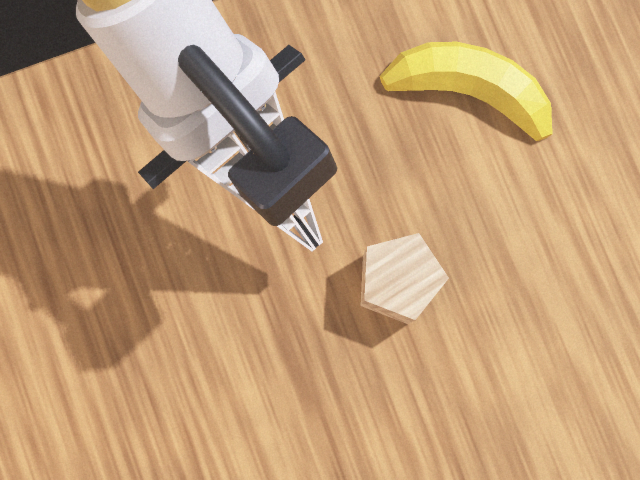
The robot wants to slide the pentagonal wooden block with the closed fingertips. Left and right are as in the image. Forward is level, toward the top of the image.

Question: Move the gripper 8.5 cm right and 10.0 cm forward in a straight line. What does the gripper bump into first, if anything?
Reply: Nothing
